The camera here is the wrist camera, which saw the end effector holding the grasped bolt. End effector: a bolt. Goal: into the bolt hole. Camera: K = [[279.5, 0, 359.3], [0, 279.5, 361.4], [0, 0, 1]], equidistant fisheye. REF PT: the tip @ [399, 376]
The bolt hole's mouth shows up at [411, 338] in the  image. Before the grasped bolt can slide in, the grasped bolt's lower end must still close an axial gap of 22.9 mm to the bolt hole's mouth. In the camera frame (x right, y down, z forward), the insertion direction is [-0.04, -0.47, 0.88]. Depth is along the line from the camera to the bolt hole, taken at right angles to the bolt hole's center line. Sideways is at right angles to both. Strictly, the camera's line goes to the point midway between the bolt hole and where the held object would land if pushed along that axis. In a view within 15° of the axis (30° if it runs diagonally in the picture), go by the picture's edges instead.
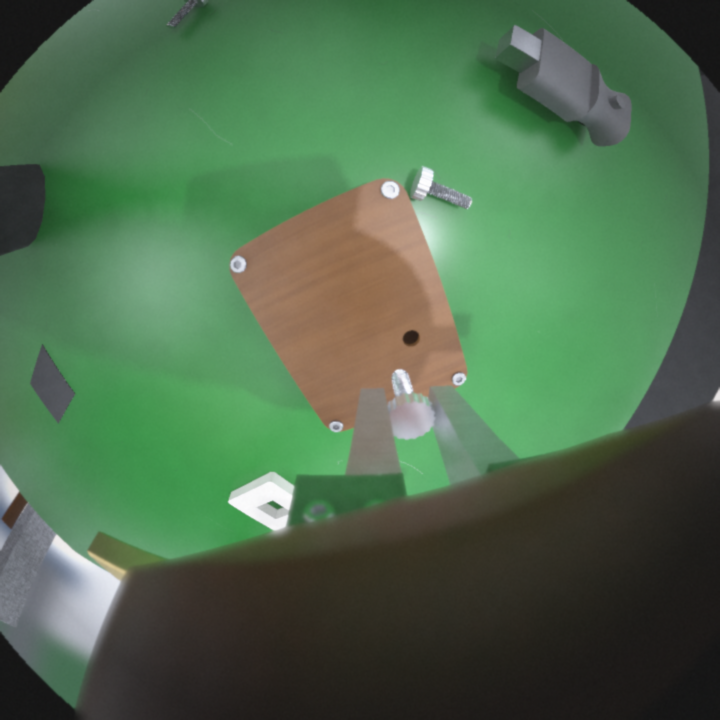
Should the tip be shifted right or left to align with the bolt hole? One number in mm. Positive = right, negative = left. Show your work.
Tip at [399, 376], bolt hole at [411, 338]
Gap along the axis ≈ 22.9 mm
Pushed straight in, it lands at [390, 348]
Its miss has a component of 22.8 px left
Scale that way ≈ 2.38 px/mm
Offset = 22.8 / 2.38 = 9.6 mm
Answer: 9.6

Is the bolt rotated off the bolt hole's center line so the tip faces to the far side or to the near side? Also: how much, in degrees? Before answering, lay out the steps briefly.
If it were straight, the bolt would be seen about 33° from end-on
It's seen about 34° from end-on
Its rear end leans 34 - 33 = 1° to the far side, so its tip points to the near side
Answer: near side, 1°

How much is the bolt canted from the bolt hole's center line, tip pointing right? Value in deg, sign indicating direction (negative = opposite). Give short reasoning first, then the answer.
Tip at [399, 376]
20 mm back along its center line: [408, 413]
If it were straight, that would be at [410, 411]
The difference has a component of 2.3 px left
At about 3.44 px/mm, that's 2.3 / 3.44 = 0.7 mm
Its rear end leans asin(0.7 / 20) = 2° that way, so its tip points right
Answer: 2

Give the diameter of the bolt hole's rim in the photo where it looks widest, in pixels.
18 px

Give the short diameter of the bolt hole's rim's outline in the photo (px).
16 px

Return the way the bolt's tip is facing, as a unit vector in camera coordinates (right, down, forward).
[-0.01, -0.49, 0.87]

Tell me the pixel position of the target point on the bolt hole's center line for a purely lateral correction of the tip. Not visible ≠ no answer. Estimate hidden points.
[424, 364]
